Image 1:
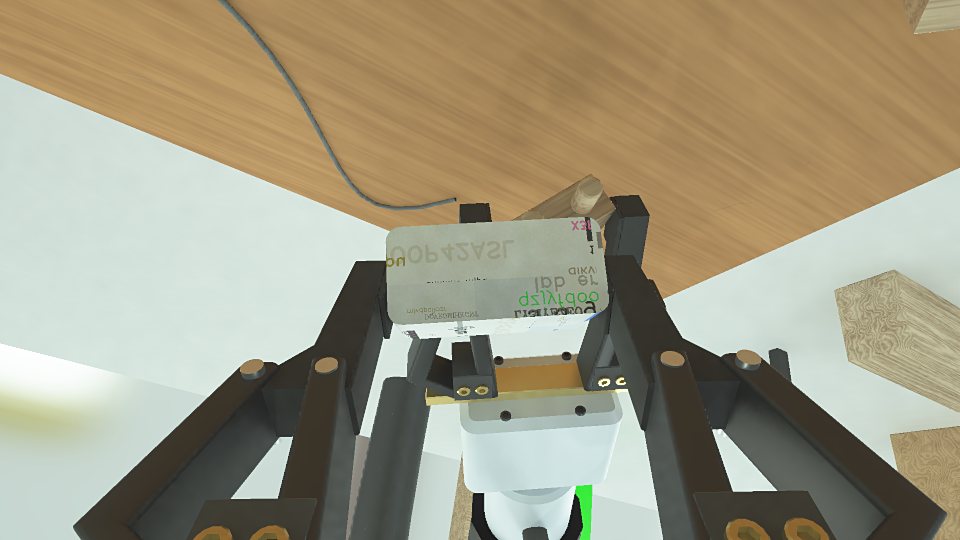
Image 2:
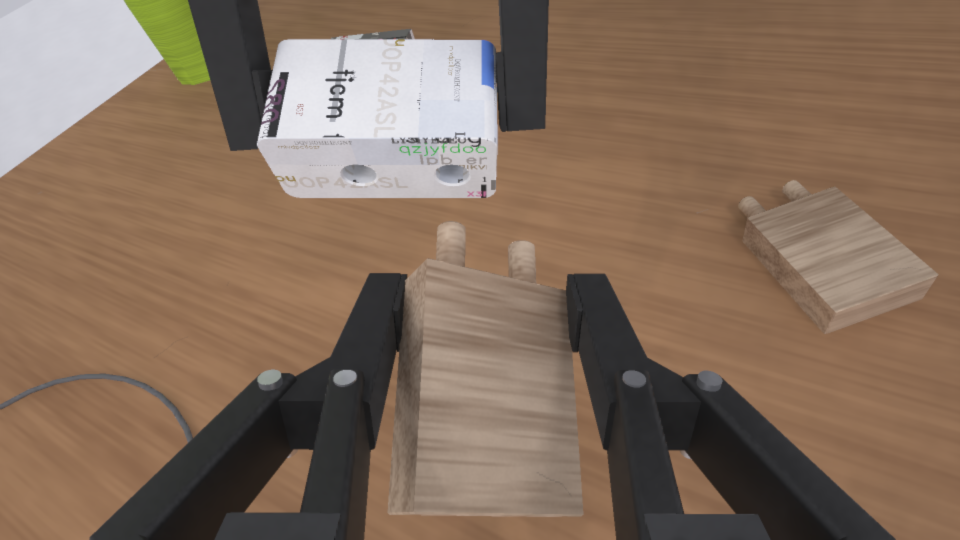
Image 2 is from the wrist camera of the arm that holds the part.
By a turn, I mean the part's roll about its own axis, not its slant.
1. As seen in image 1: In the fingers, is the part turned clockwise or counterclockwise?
counterclockwise

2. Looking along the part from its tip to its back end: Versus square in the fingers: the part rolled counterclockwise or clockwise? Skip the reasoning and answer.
counterclockwise

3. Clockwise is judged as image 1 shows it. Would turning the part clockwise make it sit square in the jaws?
yes
